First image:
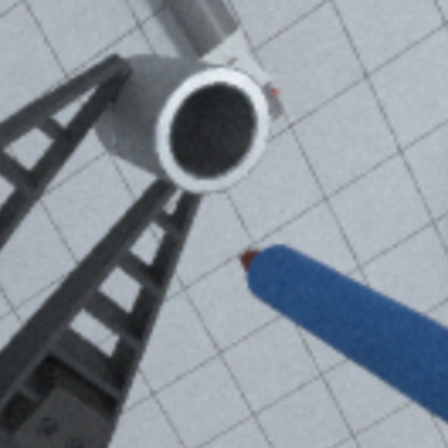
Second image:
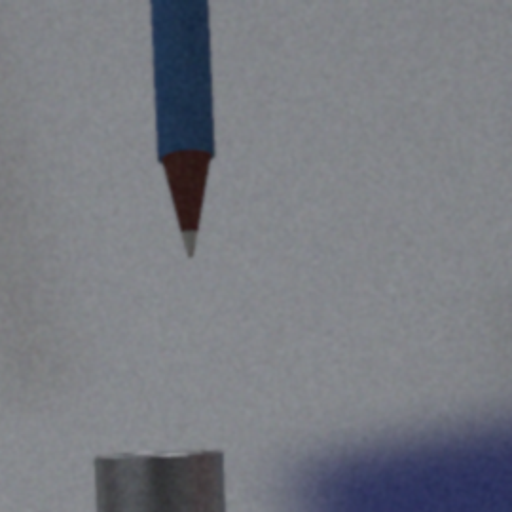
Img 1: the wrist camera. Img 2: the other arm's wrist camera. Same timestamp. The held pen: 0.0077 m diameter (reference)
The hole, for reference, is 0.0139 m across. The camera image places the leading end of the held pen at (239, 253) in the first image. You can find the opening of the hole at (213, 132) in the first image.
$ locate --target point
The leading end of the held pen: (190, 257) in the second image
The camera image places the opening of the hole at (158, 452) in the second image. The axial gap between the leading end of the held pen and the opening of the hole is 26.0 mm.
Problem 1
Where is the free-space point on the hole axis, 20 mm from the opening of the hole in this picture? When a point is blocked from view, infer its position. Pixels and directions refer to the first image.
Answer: (259, 147)

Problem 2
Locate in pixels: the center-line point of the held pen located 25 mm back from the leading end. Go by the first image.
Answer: (310, 294)

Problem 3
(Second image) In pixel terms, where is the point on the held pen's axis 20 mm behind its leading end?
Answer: (183, 105)

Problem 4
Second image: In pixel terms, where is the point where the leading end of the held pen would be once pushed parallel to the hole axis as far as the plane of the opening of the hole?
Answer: (199, 452)

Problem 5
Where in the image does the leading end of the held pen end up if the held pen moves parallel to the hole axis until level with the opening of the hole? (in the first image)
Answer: (184, 221)

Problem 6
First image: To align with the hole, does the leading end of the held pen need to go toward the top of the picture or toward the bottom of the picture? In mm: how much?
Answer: 14 mm up

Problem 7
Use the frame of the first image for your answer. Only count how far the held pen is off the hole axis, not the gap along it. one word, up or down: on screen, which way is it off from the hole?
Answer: down
